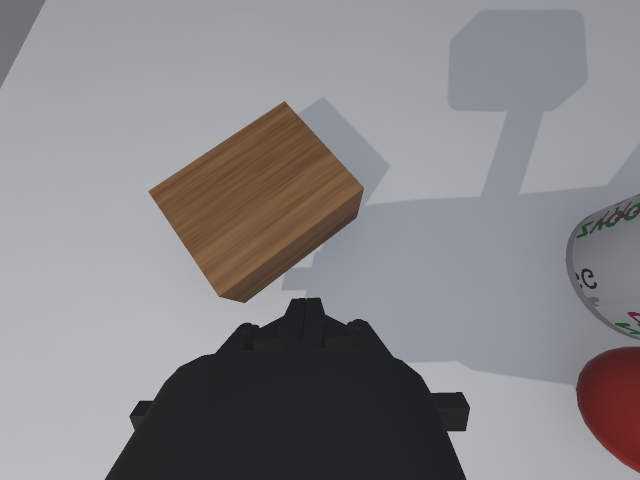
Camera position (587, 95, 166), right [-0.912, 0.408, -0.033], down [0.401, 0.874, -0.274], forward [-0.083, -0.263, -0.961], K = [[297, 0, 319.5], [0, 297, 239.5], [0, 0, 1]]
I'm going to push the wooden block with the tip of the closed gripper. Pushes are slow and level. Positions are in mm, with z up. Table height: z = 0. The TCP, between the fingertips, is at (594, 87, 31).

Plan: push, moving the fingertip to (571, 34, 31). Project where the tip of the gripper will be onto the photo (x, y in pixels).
(308, 194)

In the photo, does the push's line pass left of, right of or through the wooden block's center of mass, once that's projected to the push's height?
Right of it

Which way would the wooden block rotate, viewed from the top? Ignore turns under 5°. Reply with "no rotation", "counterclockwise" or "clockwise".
counterclockwise

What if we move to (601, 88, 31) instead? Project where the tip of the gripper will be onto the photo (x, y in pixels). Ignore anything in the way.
(294, 323)

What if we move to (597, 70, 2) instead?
(294, 290)
